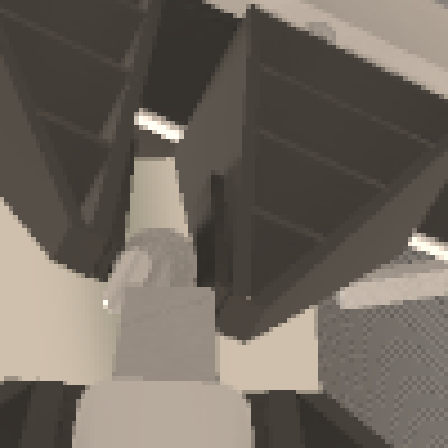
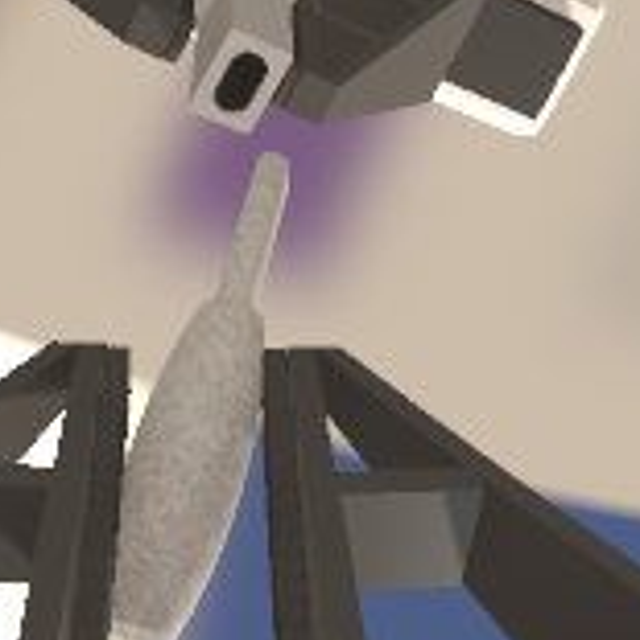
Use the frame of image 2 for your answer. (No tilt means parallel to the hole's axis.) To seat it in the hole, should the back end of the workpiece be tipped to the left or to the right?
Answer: right
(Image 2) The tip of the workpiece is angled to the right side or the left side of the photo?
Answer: It is angled to the right side.
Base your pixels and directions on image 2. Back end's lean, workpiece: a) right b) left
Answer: b
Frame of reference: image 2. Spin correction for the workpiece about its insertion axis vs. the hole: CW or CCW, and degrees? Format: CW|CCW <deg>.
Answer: CW 24
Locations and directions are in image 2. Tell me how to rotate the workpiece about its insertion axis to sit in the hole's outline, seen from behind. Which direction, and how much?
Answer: Clockwise, 24 degrees
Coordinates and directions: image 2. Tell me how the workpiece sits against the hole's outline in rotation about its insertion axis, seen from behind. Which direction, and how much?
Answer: Counterclockwise, 24 degrees
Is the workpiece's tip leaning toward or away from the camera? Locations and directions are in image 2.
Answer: It's leaning toward the camera.
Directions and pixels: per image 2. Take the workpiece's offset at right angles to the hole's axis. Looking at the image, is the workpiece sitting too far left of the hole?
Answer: No
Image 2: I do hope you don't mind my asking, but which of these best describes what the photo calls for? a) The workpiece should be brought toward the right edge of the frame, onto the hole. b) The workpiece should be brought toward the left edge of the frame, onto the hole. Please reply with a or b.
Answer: b
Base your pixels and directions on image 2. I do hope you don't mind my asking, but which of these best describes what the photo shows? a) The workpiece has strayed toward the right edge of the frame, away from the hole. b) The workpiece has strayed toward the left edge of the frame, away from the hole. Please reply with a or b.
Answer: a
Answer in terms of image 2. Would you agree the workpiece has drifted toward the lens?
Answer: No
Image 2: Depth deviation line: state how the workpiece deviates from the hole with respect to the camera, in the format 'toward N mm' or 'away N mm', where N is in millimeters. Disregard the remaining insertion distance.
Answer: away 1.4 mm
